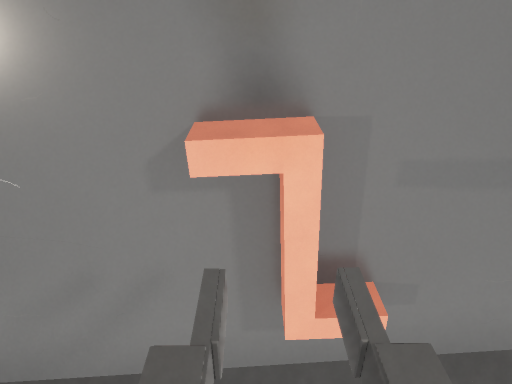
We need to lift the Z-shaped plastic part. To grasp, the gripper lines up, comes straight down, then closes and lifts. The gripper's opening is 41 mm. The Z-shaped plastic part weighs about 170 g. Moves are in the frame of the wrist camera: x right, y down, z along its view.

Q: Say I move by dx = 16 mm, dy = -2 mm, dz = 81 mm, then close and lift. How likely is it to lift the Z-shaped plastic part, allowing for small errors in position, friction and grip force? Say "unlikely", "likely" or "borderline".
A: borderline

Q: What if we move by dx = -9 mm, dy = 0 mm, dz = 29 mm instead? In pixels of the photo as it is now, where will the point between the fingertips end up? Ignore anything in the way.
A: [257, 268]

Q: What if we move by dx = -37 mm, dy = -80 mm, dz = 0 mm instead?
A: [184, 75]
